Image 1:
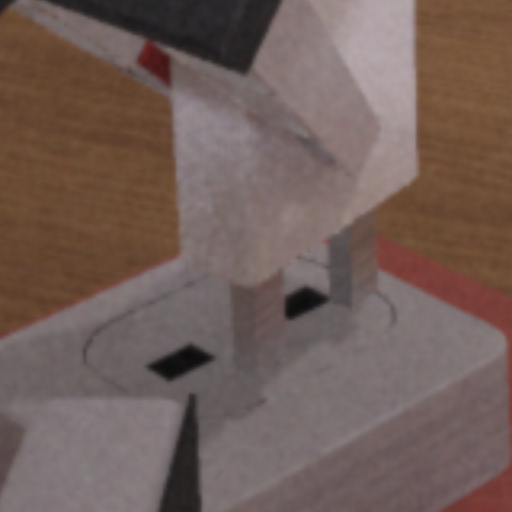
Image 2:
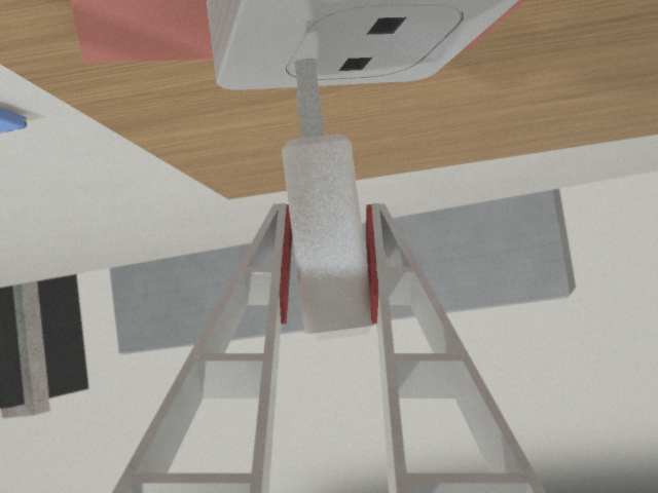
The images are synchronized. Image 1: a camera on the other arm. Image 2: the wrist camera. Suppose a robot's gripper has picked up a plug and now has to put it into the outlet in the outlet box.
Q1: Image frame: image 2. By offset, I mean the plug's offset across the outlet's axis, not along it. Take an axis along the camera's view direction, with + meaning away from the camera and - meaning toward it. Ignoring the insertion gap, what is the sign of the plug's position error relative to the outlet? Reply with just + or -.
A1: -
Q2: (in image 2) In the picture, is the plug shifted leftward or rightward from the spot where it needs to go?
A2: It's shifted leftward.
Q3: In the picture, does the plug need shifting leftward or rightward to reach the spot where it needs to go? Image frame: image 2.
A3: It needs shifting rightward.
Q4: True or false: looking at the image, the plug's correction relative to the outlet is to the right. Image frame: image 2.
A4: True
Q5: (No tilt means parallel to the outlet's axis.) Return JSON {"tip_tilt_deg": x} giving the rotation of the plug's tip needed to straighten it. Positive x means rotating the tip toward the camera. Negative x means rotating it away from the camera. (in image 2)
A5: {"tip_tilt_deg": -2}
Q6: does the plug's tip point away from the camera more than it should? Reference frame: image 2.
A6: no
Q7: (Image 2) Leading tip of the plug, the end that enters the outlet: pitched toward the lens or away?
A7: Toward the lens
